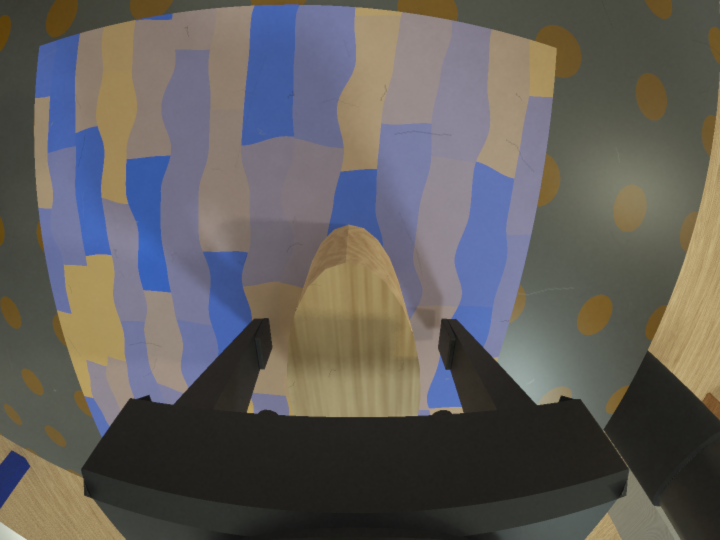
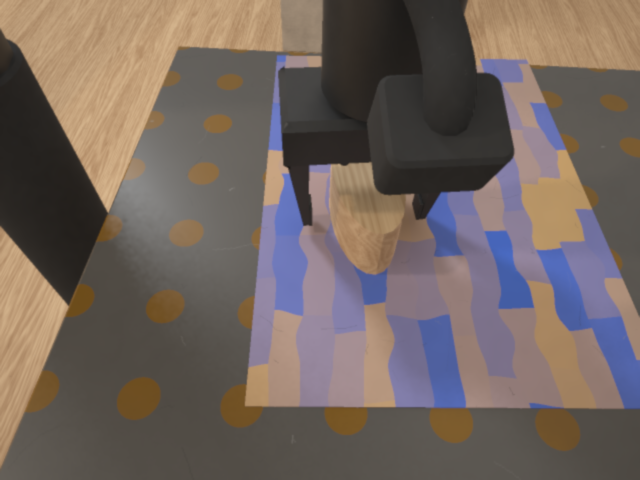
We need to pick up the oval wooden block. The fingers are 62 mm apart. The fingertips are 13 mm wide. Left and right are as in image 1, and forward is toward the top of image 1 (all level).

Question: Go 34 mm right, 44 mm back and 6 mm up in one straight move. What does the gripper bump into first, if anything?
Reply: The oval wooden block
